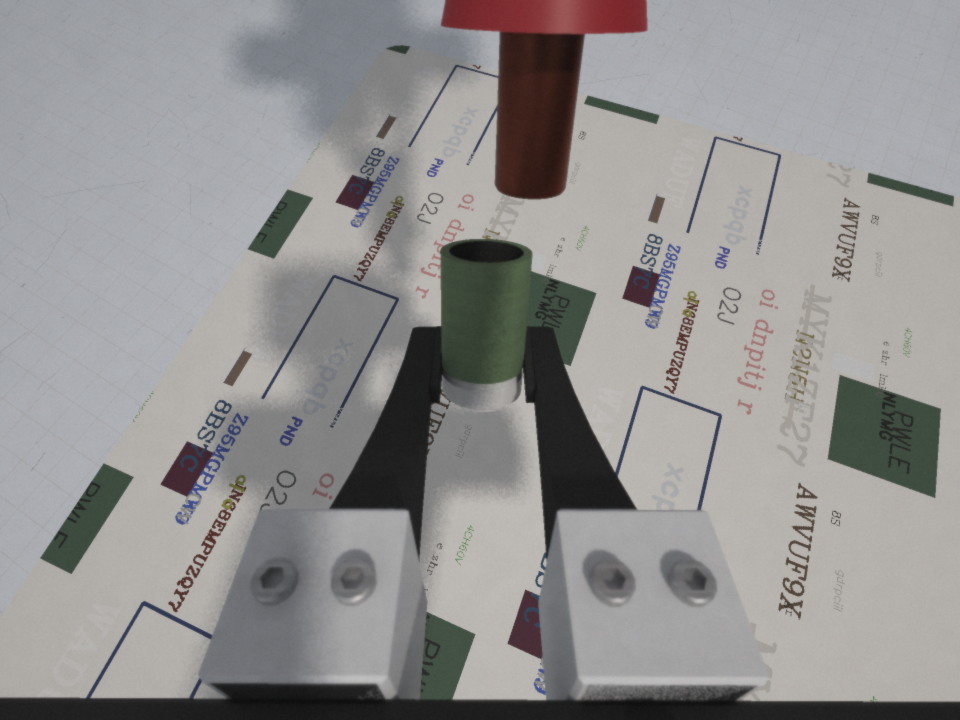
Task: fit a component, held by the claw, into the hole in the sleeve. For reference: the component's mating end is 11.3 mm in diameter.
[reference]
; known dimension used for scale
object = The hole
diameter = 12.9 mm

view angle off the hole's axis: 74 deg
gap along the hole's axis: 10.7 mm
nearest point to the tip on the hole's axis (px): (488, 185)
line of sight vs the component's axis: 73 deg
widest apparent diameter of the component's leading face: 67 px
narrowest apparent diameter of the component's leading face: 21 px
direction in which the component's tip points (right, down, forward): [-0.02, 0.79, 0.61]
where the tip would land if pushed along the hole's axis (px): (524, 253)
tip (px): (529, 187)
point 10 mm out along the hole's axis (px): (488, 190)

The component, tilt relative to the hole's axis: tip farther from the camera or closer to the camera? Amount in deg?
8 deg farther

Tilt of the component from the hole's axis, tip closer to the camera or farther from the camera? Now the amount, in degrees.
8 deg farther
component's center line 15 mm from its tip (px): (538, 79)
